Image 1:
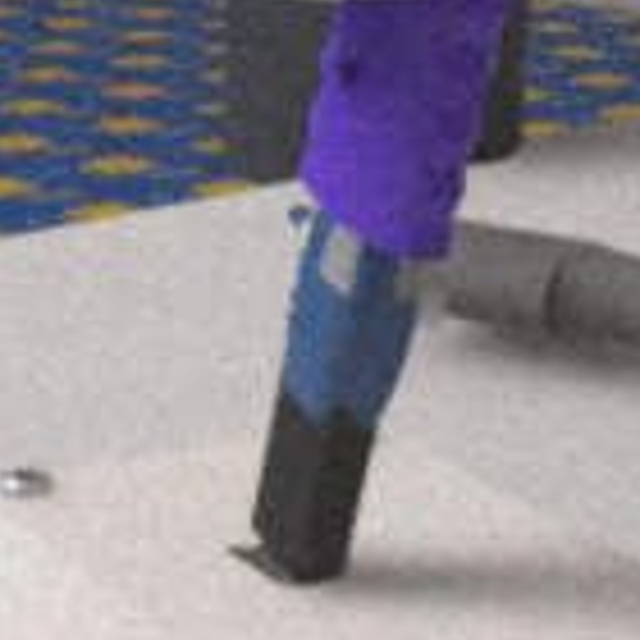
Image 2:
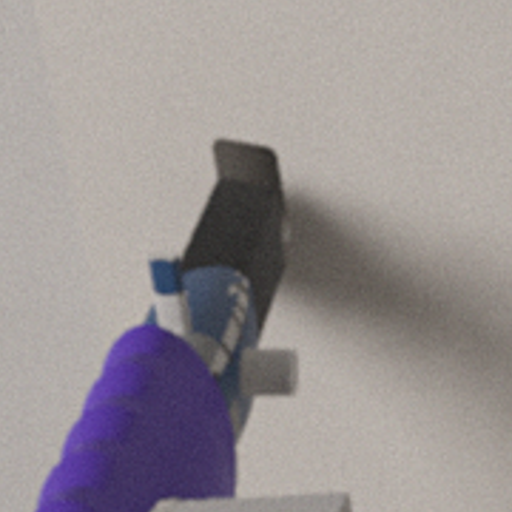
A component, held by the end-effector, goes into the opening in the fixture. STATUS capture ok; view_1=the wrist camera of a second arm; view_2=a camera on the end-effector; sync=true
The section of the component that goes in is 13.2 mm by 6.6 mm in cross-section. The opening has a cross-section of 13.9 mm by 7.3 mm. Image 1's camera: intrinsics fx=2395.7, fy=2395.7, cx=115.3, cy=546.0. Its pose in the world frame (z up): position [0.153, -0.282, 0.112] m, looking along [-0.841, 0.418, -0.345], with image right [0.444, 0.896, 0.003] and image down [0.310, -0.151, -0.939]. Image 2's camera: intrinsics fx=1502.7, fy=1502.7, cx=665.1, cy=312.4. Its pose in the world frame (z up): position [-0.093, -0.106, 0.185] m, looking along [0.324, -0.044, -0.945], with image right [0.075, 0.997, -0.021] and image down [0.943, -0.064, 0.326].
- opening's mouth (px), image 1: (282, 563)
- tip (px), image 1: (298, 555)
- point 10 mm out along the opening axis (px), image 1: (285, 474)
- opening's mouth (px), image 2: (252, 196)
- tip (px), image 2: (253, 227)
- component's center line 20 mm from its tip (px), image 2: (215, 322)
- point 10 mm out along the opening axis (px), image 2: (226, 220)
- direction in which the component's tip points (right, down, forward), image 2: [-0.05, -0.53, 0.85]
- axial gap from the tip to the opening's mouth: 2.0 mm
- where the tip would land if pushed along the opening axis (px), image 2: (257, 222)
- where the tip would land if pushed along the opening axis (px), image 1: (298, 572)
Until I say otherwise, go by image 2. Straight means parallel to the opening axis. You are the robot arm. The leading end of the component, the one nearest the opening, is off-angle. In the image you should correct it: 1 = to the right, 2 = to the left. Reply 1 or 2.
1
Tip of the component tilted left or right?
Left
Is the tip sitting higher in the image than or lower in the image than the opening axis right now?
lower
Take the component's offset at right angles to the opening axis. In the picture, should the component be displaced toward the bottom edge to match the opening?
No
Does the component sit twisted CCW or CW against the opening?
It sits twisted 6° CW.
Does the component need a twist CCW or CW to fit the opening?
It needs a 6° twist CCW.
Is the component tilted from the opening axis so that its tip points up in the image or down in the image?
up
